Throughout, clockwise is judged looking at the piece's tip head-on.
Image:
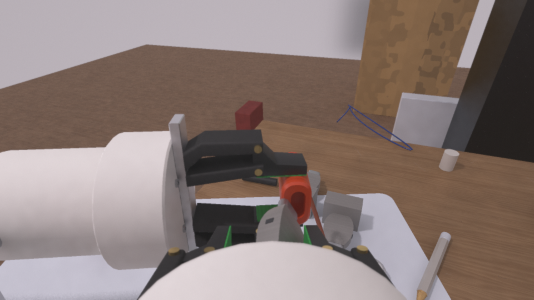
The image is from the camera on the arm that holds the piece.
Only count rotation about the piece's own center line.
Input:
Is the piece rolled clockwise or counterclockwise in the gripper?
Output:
clockwise

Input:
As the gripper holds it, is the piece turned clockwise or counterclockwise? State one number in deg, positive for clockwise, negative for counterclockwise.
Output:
30
